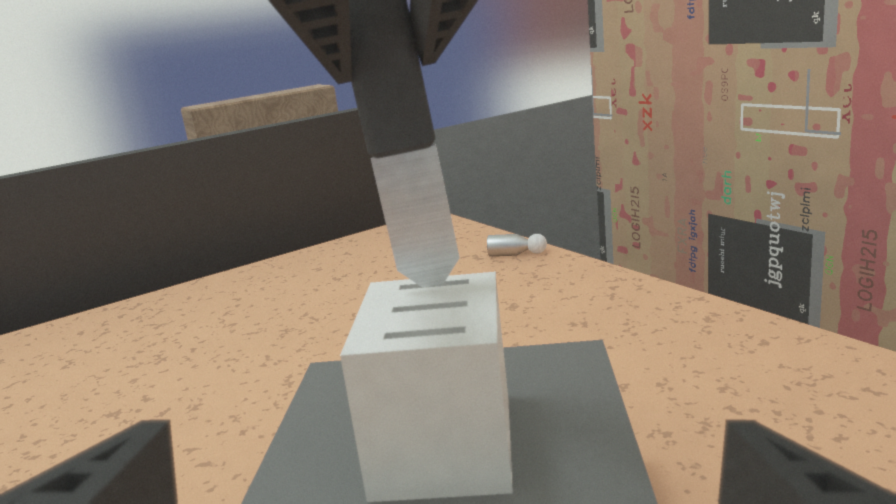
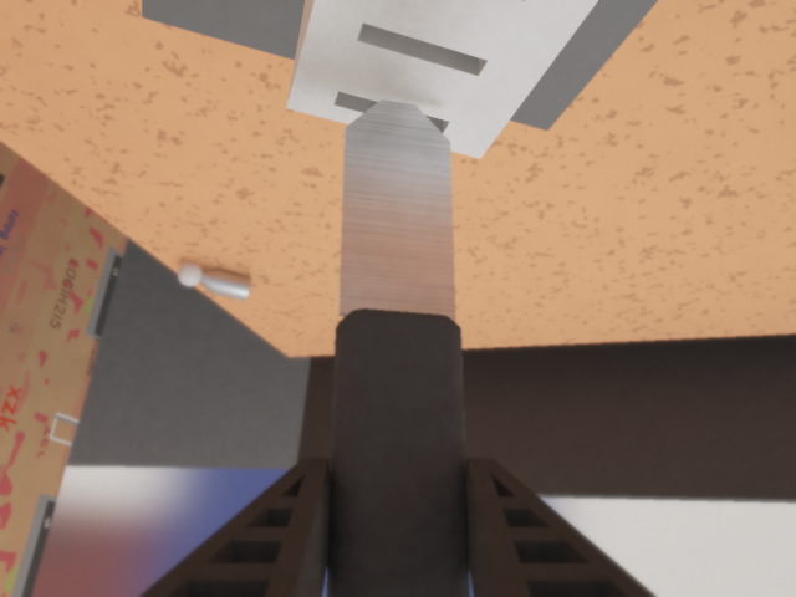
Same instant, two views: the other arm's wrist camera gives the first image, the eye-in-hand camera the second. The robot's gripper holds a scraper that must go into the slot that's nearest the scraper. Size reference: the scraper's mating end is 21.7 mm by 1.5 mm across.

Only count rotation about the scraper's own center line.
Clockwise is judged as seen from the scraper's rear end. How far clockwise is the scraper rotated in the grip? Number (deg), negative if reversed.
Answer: 13.5
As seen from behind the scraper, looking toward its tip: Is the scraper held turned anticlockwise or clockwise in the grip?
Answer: clockwise
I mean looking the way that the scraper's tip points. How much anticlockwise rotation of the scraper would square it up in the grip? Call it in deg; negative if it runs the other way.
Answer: 13.5
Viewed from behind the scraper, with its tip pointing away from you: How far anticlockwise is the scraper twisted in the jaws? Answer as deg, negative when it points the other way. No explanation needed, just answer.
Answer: -13.5
